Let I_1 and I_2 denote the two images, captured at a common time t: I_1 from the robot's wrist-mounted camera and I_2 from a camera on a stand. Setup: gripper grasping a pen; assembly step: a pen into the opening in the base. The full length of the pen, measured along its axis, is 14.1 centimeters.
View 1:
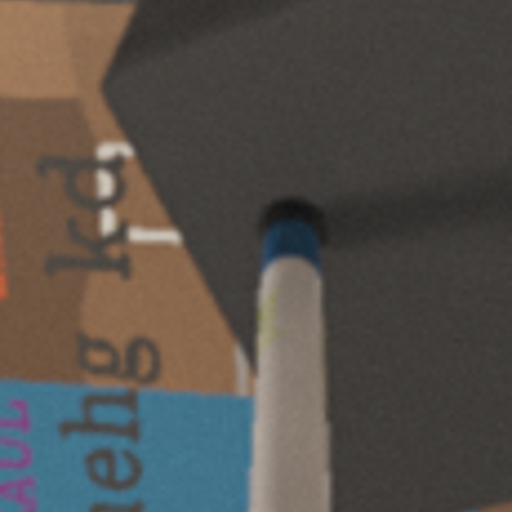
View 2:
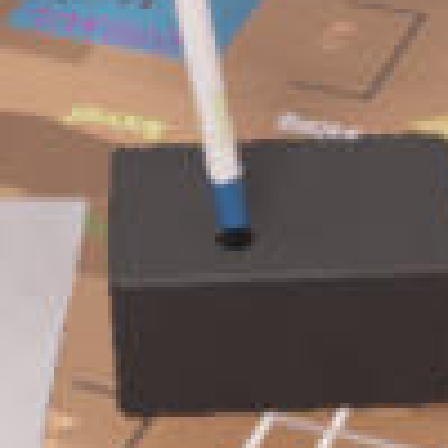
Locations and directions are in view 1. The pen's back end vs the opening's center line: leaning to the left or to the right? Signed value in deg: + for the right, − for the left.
+4

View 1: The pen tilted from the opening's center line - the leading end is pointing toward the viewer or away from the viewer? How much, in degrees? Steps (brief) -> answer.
If it were straight, the pen would be seen about 33° from end-on
It's seen about 22° from end-on
Its back end leans 33 - 22 = 11° toward the viewer, so its leading end points away from the viewer
So: 11 degrees away
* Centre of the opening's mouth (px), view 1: (293, 228)
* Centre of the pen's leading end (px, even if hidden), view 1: (291, 242)
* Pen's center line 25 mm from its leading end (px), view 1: (290, 321)
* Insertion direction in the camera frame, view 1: [0.11, -0.46, 0.88]
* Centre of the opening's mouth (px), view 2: (235, 238)
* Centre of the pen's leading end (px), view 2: (235, 225)
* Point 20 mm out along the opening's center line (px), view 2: (232, 169)
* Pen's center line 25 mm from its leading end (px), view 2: (217, 132)
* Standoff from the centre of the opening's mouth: 3.6 mm
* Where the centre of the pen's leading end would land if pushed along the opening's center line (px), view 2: (235, 237)
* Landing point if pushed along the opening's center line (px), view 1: (293, 228)
